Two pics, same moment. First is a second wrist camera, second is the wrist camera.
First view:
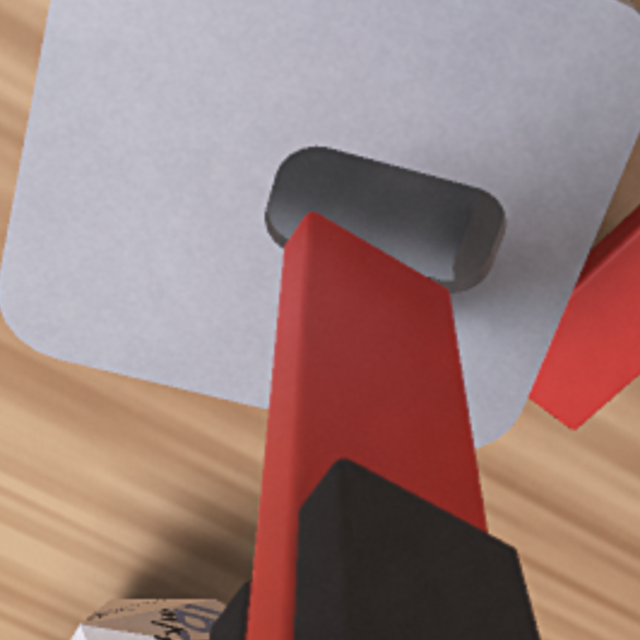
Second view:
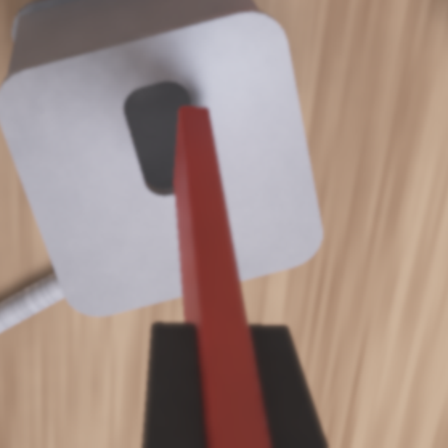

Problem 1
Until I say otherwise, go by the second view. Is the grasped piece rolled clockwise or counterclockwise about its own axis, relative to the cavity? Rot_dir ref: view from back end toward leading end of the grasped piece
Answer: Clockwise

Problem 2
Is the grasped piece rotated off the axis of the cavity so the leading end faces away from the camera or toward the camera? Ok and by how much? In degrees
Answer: 0 deg

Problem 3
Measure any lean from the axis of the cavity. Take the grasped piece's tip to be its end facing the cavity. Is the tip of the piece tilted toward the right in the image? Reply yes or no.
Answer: yes

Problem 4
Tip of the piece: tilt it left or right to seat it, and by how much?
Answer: Left by 4°
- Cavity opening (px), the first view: (385, 221)
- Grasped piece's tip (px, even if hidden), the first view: (367, 270)
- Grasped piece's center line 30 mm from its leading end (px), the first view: (373, 413)
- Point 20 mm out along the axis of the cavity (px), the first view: (387, 316)
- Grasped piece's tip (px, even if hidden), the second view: (191, 146)
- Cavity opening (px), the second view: (166, 140)
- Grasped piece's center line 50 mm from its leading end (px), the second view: (212, 325)
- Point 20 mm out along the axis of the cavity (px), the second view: (178, 193)
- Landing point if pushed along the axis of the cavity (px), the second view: (188, 138)
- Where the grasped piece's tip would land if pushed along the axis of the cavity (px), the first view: (367, 254)

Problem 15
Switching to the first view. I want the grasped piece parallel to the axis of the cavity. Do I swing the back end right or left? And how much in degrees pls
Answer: Left, 1 deg
